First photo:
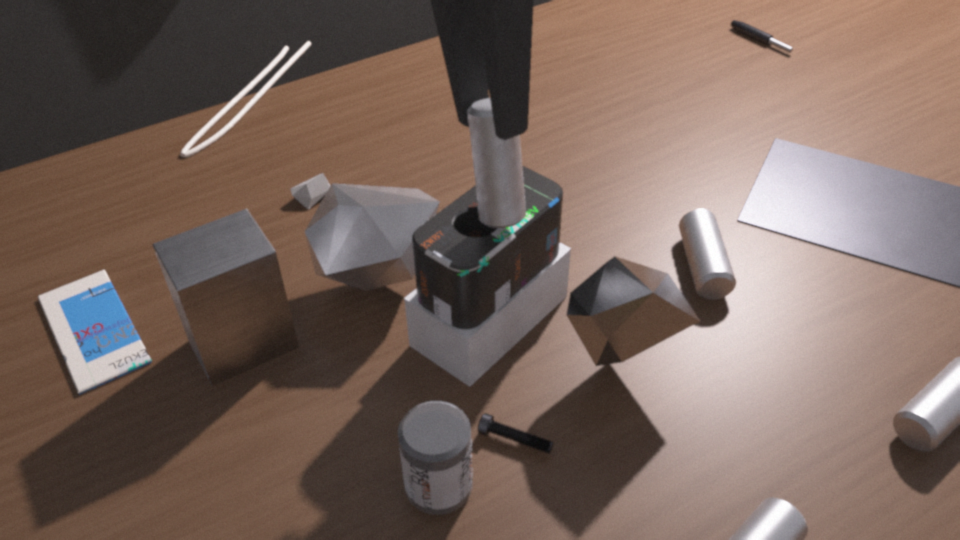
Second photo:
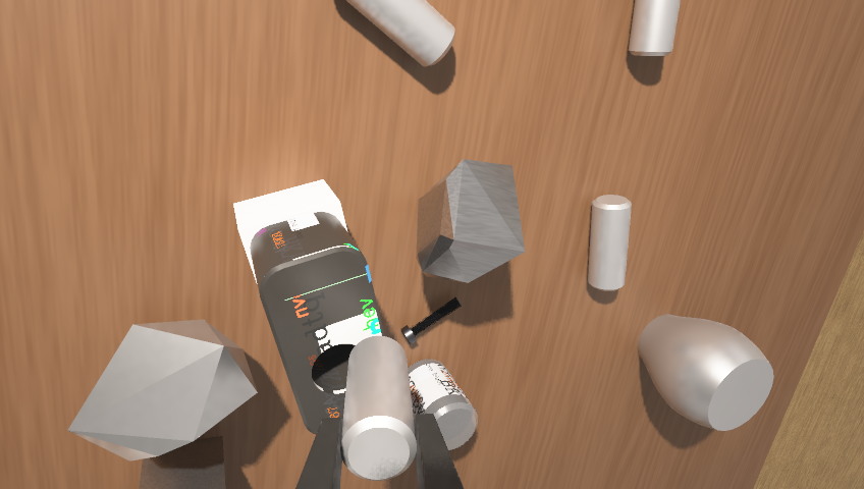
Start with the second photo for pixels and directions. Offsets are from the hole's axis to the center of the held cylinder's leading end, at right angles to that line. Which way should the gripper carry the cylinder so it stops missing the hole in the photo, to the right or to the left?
It should carry it to the left.
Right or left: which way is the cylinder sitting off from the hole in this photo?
right
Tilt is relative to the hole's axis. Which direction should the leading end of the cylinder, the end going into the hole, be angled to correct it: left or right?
left
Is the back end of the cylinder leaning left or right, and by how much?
Left, 13°
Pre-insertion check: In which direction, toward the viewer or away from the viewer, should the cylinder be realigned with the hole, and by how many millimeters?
Away from the viewer, 1.3 mm
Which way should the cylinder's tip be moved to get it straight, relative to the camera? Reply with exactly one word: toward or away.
toward
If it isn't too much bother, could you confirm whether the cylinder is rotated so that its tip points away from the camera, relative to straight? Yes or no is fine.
Yes
